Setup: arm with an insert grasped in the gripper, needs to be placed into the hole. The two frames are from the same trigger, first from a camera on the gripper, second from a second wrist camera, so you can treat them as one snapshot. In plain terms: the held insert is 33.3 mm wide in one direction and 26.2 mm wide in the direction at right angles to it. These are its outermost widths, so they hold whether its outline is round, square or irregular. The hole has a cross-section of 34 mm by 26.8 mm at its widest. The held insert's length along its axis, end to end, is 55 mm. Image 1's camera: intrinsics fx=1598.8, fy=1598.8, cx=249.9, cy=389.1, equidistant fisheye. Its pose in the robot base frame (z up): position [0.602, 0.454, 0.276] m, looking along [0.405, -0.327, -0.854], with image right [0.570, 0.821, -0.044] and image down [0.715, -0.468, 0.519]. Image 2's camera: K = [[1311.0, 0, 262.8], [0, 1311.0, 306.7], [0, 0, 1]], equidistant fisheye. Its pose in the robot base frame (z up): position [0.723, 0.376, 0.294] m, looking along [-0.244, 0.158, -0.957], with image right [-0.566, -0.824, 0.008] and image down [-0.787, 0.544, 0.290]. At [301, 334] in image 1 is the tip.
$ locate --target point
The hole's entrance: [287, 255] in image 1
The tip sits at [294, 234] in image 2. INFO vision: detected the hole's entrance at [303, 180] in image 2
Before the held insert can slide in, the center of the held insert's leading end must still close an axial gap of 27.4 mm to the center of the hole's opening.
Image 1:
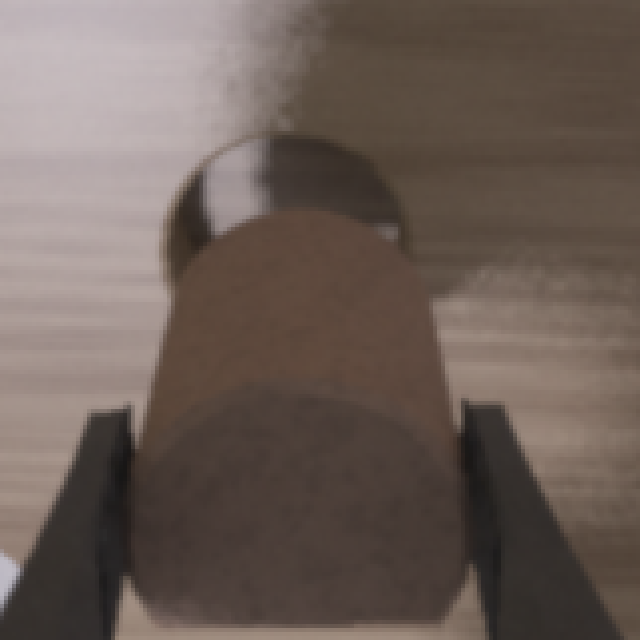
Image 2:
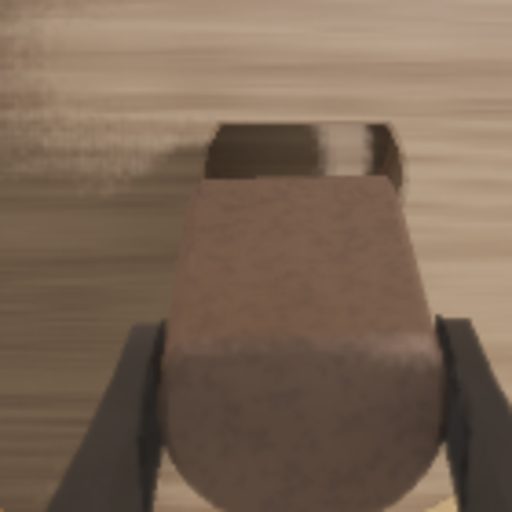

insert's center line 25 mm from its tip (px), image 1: [299, 416]
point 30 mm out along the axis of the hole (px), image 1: [281, 331]
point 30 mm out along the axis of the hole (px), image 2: [311, 249]
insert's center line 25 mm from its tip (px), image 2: [298, 304]
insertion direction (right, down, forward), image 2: [-0.01, -0.43, 0.90]
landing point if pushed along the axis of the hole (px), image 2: [289, 173]
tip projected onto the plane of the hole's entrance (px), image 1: [304, 264]

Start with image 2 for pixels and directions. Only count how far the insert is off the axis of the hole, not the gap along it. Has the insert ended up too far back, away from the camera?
No

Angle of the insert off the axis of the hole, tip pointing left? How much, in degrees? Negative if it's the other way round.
-1
